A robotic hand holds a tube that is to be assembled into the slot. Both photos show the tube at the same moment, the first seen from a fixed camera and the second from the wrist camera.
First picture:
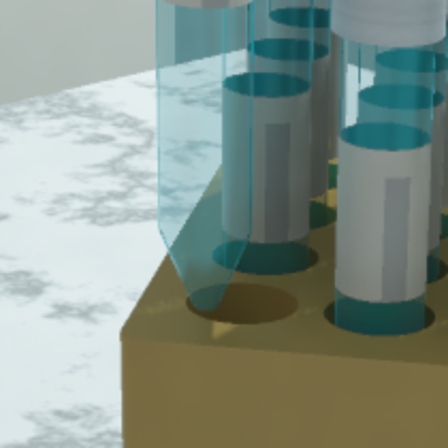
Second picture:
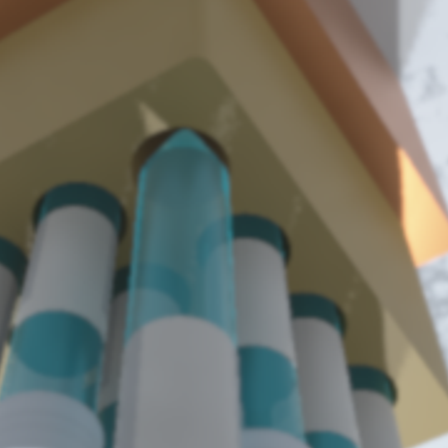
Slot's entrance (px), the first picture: (242, 303)
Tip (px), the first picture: (205, 306)
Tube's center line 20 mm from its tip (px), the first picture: (205, 176)
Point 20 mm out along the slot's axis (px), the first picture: (243, 175)
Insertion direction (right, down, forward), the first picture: [-0.09, 0.89, 0.44]
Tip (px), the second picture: (185, 138)
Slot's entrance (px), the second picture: (180, 169)
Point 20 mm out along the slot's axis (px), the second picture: (178, 249)
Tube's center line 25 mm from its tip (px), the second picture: (182, 240)
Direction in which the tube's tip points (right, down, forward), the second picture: [0.01, -0.42, 0.91]
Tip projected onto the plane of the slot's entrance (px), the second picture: (185, 133)
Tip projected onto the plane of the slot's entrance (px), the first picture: (205, 314)
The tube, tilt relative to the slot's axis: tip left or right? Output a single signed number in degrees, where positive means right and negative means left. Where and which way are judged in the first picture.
0
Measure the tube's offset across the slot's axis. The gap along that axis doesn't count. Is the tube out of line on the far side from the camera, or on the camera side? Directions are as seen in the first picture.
On the camera side, 4.6 mm.
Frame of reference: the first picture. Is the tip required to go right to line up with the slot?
Yes
